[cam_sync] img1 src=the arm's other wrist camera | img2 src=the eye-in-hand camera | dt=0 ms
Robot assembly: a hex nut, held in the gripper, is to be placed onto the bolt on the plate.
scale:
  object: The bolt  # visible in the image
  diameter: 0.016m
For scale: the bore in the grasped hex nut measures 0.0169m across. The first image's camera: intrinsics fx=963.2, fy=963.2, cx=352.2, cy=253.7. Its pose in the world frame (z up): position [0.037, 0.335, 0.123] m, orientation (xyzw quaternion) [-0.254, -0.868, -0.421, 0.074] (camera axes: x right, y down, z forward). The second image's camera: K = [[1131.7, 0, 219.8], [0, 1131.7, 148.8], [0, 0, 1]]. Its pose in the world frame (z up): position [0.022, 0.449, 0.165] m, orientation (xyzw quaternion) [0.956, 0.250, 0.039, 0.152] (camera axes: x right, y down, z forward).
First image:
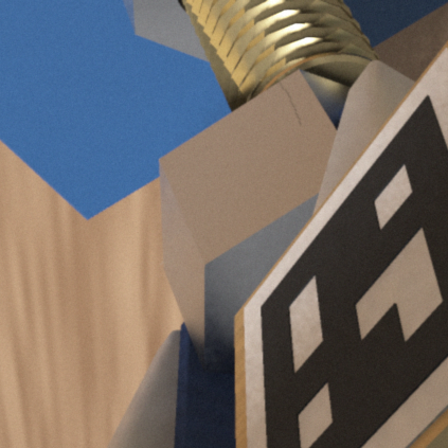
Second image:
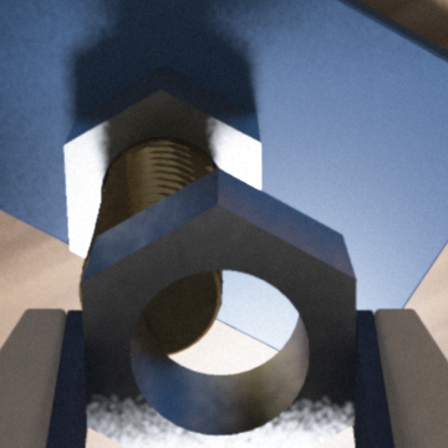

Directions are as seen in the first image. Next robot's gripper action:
Tilt the hex nut's back end 3° to the left and 3° toward the viewer, pivoting on its leading end. Shift the hex nut 6.2 mm to the right and 4.3 mm toward the viewer. Then push it straight on.
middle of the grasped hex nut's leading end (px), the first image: (286, 188)
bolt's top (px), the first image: (325, 124)
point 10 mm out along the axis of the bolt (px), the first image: (361, 192)
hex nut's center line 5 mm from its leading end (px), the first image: (305, 223)
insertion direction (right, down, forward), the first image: [-0.34, -0.69, 0.63]
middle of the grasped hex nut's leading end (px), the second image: (220, 301)
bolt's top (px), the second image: (150, 295)
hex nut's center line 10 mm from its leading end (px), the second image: (219, 339)
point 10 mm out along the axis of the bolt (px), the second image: (143, 339)
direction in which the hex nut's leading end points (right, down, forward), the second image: [0.01, -0.24, 0.97]
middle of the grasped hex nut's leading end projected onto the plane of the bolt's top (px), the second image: (220, 296)
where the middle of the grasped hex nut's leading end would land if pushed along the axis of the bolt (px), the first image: (283, 181)
